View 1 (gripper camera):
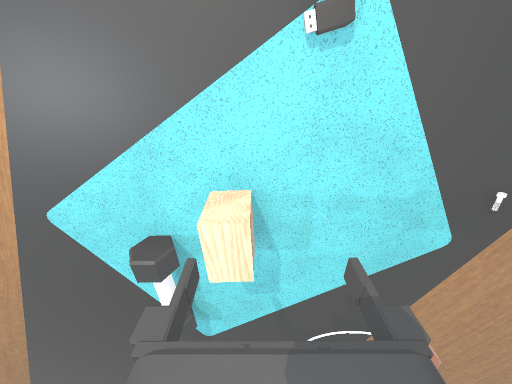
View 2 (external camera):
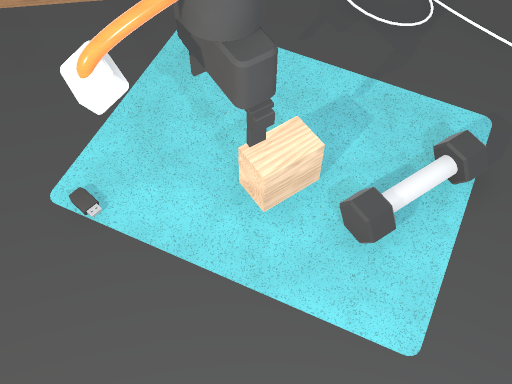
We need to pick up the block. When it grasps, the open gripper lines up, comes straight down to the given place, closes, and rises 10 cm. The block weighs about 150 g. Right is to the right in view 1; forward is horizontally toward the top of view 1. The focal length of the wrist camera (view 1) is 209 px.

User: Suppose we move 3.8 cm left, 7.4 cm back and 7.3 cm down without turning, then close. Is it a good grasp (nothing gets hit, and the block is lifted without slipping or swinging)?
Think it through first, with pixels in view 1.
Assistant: Open fingertips: [189, 263] and [275, 263]
Their height above the table: 4.4 cm
Way in: clear.
The fingers overlap it by 2.1 cm from their tips.
Width at the pads: 4.8 cm
Once gripped, the pads press on it head-on.
Weight: about 150 g
Center of mass: [231, 234], 3.5 cm horizontally from the middle of where it's gripped
The pads can hold that.
Answer: Yes.
